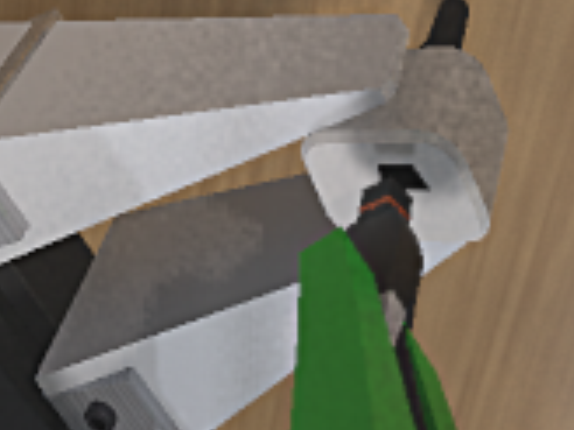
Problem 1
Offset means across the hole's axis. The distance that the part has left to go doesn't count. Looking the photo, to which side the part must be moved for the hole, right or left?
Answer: Right
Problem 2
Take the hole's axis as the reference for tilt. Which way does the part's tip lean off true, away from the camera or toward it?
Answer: Away
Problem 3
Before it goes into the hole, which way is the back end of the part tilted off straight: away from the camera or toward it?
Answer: The back end is tilted 11° toward the camera.
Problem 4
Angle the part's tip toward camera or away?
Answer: toward
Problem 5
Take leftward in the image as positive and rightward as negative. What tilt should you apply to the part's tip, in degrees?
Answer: -6°
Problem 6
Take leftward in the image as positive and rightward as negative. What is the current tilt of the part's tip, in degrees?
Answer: 6°
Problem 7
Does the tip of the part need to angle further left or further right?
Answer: Further right
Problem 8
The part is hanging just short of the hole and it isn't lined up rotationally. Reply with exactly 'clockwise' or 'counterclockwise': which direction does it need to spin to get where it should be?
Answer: clockwise
